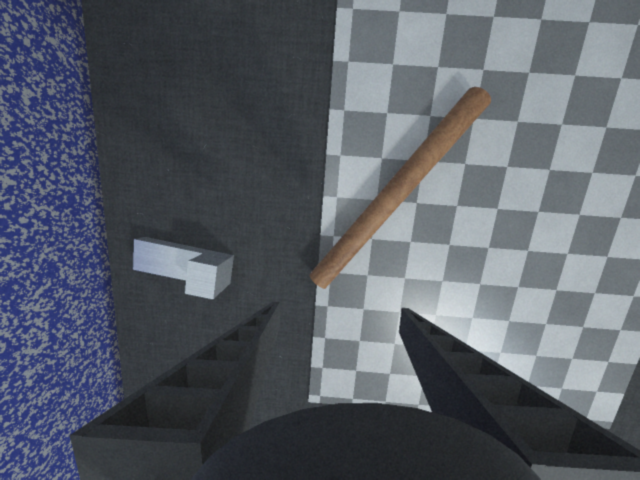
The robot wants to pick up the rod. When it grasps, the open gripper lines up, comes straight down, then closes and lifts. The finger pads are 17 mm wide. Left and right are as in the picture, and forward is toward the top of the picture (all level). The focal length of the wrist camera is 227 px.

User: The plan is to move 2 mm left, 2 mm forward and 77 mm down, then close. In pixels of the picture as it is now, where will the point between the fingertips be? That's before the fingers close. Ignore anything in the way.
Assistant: [332, 271]

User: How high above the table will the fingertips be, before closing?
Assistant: 21 mm

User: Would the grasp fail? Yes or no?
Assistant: Yes

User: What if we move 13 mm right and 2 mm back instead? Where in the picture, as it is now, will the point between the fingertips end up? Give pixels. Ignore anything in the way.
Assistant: [360, 320]

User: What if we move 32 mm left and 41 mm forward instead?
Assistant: [284, 251]

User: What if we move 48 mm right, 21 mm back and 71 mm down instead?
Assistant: [386, 297]
